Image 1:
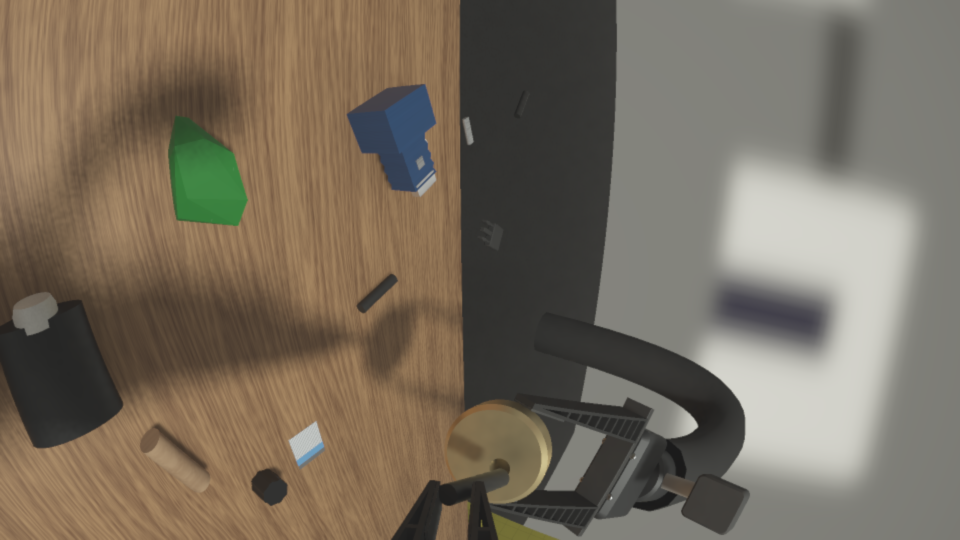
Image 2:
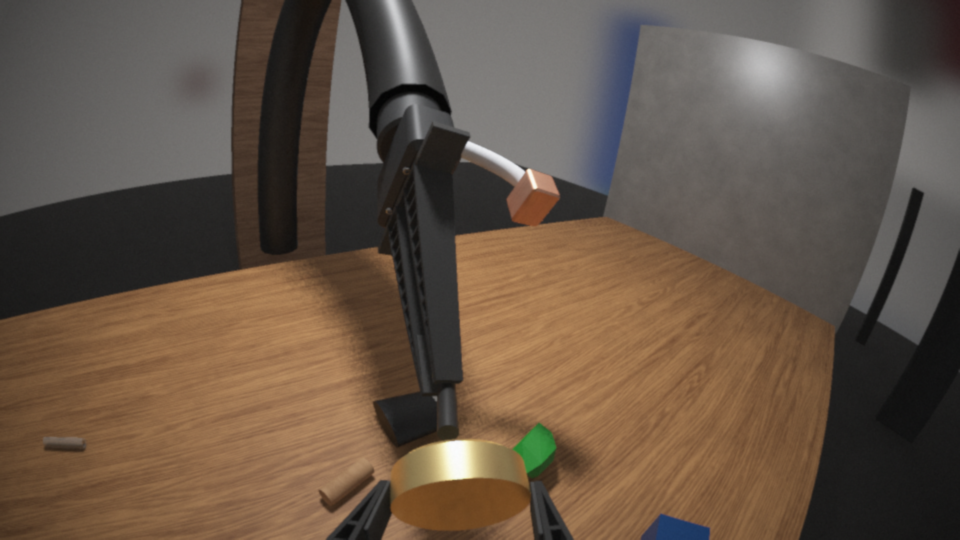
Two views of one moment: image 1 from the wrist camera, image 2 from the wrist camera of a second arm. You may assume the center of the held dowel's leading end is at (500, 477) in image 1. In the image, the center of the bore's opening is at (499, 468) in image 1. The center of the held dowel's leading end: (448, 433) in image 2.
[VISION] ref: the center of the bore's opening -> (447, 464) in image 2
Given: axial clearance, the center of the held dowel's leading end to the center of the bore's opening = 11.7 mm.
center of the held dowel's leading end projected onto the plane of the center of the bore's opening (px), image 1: (507, 469)
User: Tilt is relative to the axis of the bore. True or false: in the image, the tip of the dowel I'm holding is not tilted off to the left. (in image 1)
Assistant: True
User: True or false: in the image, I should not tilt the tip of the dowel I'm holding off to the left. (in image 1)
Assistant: False
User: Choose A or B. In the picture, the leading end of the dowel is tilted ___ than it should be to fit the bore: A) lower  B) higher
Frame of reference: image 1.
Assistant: A
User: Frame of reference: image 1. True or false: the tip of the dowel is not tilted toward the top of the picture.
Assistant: True
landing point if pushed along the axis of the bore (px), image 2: (450, 459)
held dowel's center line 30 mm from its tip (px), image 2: (446, 388)
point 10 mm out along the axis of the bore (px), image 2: (445, 441)
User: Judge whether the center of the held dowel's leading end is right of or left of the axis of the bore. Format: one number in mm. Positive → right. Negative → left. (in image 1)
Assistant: 3.6
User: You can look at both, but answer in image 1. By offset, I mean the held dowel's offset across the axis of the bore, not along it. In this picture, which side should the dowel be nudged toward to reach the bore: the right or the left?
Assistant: It should be nudged toward the left.
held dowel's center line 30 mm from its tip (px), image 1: (461, 490)
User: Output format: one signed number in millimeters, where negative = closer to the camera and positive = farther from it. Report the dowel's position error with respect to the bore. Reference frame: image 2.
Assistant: -3.4
